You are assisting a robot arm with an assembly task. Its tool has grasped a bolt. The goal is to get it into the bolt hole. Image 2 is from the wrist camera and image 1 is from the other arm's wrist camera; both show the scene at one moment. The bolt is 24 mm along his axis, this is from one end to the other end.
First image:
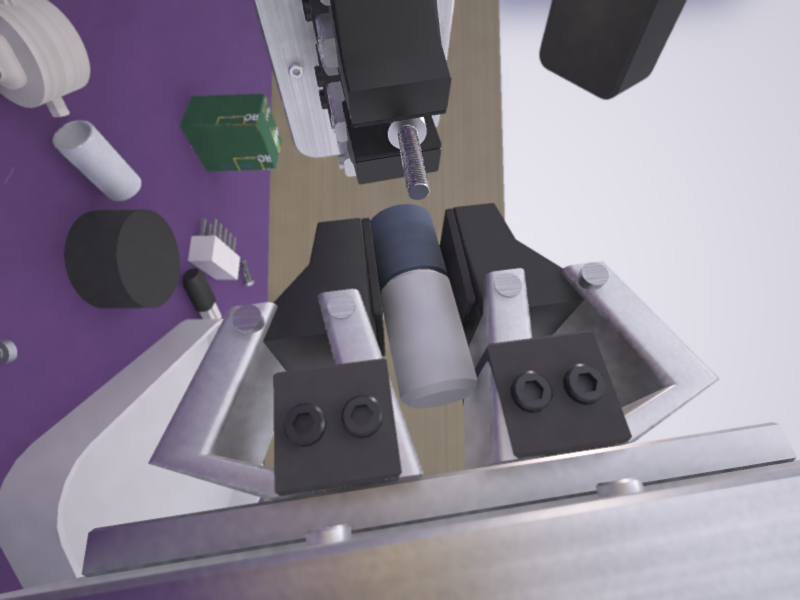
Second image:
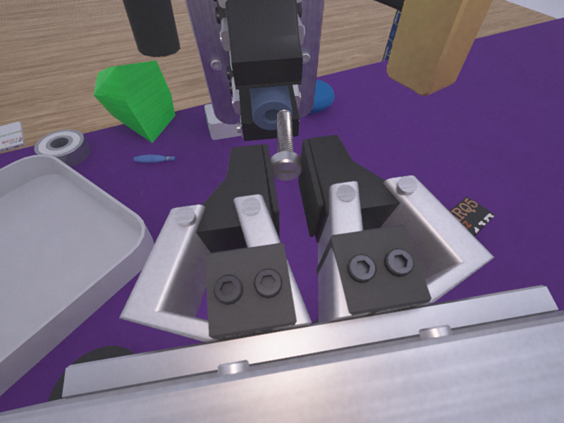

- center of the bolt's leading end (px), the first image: (418, 192)
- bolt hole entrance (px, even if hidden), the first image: (399, 224)
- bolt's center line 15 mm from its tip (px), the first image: (410, 147)
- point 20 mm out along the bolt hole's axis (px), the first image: (382, 157)
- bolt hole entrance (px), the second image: (272, 116)
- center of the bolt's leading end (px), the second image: (284, 115)
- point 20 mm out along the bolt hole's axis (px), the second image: (279, 162)
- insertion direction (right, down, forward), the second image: [-0.12, -0.89, 0.45]
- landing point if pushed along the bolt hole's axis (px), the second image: (282, 104)
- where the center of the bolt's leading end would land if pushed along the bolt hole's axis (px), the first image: (423, 210)
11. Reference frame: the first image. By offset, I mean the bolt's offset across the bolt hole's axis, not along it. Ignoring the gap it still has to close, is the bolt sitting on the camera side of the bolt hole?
Yes
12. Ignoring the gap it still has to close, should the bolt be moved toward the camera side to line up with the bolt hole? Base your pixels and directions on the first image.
No
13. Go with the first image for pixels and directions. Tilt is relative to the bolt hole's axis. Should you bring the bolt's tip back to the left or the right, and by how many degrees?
The right, 4°
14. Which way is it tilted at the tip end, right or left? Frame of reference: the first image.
left
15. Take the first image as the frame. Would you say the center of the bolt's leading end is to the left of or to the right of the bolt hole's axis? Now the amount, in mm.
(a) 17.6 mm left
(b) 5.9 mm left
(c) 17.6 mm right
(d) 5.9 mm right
d
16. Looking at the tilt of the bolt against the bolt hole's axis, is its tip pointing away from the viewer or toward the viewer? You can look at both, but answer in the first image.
toward
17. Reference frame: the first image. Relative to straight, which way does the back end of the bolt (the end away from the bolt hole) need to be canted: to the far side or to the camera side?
Camera side
